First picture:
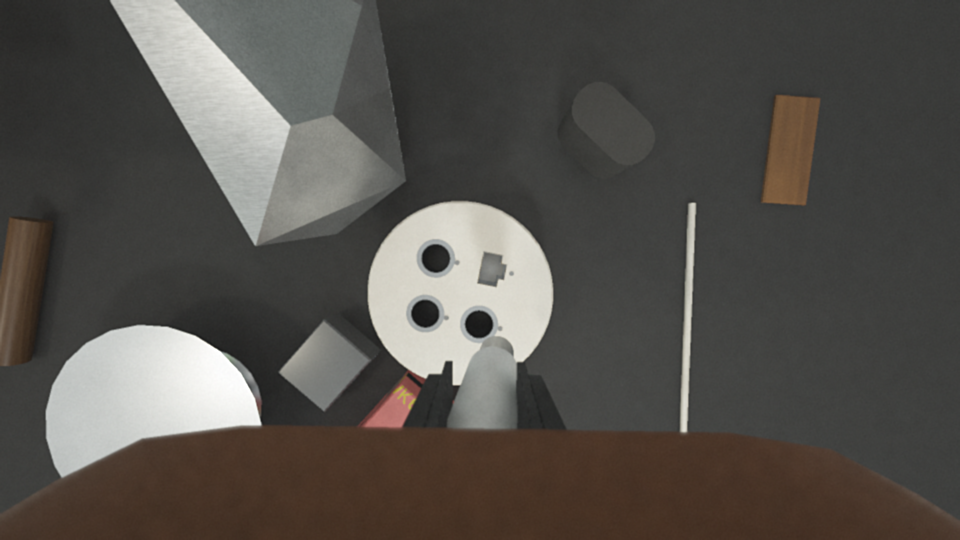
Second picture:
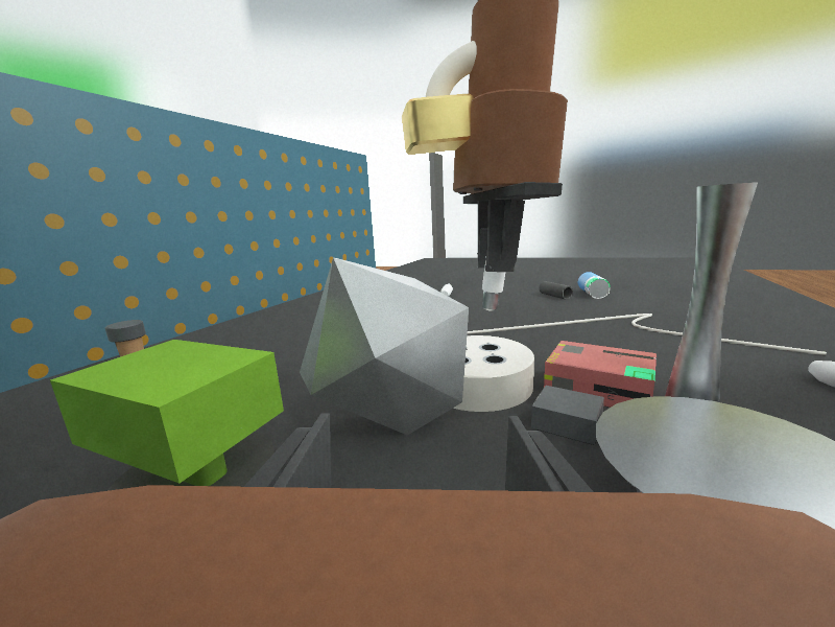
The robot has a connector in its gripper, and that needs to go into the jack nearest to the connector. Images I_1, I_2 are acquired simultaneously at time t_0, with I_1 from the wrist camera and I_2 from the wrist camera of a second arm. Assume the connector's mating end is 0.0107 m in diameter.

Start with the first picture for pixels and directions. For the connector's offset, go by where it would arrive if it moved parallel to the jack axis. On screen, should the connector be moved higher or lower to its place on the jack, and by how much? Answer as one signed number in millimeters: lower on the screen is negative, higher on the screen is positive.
+2.0 mm

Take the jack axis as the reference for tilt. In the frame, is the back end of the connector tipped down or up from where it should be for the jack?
down

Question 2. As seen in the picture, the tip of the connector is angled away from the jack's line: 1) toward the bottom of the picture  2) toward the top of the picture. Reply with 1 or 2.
2

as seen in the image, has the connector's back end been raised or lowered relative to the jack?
it's been lowered.

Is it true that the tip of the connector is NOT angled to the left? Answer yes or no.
yes

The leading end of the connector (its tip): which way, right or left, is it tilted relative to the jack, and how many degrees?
Right, 7°

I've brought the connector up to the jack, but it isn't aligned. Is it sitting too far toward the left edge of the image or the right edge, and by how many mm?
The right edge, 6.3 mm

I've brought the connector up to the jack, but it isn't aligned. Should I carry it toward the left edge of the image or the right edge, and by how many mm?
The left edge, 6.3 mm

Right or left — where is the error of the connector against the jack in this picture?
Right
